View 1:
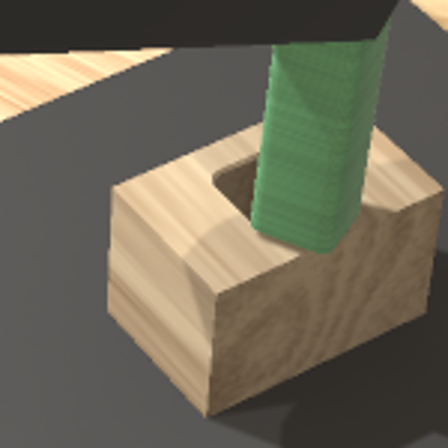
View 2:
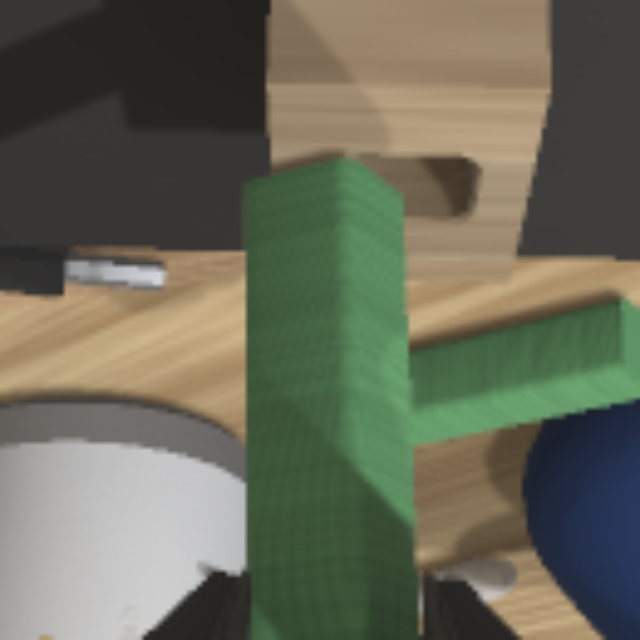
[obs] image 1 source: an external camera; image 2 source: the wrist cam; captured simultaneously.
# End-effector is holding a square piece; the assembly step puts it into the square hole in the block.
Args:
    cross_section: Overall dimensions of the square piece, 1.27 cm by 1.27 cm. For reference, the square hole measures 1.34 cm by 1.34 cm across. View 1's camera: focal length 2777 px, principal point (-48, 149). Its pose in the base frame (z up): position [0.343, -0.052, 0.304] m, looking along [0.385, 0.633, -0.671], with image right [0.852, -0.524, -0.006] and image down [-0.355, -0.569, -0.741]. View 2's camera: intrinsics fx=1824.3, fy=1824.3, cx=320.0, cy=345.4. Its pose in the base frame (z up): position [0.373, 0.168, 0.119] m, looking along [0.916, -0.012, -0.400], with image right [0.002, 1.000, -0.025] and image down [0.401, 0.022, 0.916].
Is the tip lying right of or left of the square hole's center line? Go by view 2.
left

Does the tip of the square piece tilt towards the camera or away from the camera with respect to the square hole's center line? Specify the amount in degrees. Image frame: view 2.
towards, 5°

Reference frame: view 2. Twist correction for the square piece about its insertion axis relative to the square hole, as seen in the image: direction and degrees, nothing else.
clockwise 29°

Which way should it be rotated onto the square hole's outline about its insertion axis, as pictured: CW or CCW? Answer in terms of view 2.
CW

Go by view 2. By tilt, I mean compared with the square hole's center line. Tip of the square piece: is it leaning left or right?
Left.

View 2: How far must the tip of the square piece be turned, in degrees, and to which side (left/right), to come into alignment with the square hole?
3 degrees, right
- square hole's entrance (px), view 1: (273, 187)
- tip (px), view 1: (304, 218)
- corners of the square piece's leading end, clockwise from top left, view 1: (282, 179), (363, 209), (328, 257), (245, 227)
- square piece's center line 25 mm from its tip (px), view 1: (326, 75)
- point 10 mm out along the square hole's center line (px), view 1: (278, 135)
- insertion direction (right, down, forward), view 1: [0.01, 0.74, 0.67]
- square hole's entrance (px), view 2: (405, 190)
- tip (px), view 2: (324, 192)
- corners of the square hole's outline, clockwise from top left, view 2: (338, 155), (478, 158), (468, 223), (337, 220)
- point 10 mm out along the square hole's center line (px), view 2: (404, 281)
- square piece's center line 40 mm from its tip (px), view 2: (333, 591)
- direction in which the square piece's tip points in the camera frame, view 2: [-0.02, -0.94, 0.33]
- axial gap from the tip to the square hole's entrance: 1 mm
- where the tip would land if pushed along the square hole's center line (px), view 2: (324, 186)
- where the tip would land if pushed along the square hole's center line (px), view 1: (304, 221)
